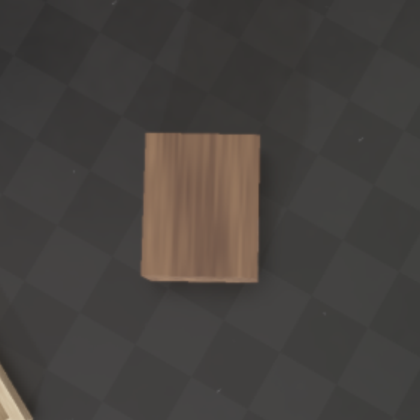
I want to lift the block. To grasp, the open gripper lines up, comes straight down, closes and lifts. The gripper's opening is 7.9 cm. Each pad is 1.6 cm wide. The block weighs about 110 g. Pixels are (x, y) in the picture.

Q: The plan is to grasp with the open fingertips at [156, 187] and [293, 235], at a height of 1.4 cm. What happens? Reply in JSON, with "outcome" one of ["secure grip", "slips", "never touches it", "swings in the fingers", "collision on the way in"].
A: {"outcome": "collision on the way in"}
